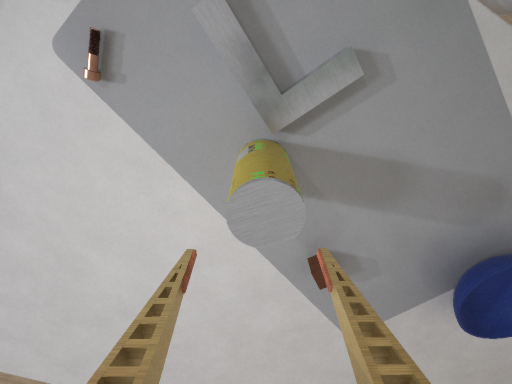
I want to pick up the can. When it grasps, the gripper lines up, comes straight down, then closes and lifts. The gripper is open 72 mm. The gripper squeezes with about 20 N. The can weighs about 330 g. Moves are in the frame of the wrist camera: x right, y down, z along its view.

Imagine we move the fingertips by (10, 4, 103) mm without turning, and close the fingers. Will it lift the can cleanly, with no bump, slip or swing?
No.

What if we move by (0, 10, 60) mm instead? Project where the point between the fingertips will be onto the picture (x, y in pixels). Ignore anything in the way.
(256, 247)

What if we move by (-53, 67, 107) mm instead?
(204, 293)

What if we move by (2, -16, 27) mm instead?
(259, 220)

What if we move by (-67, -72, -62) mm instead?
(71, 91)
